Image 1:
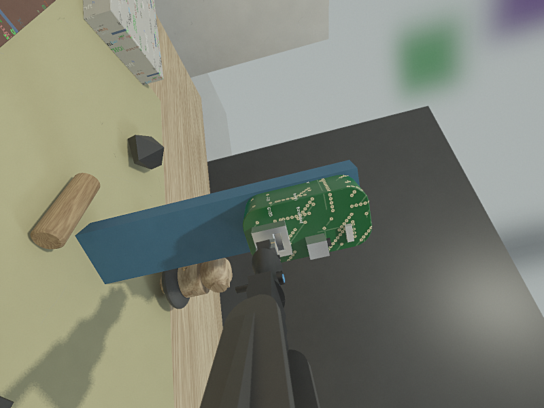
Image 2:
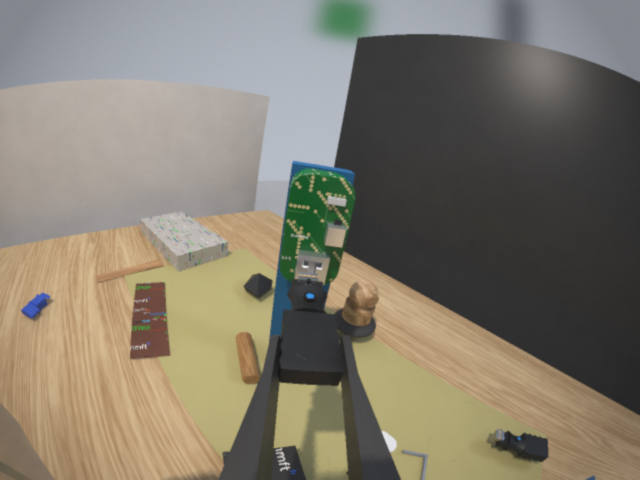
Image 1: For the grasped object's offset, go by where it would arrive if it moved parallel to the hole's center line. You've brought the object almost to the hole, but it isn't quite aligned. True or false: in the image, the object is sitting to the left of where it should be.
True
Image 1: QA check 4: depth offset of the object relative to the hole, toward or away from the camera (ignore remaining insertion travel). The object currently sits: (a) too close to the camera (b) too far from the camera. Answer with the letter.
a
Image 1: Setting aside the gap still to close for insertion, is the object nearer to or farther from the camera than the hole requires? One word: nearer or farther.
nearer
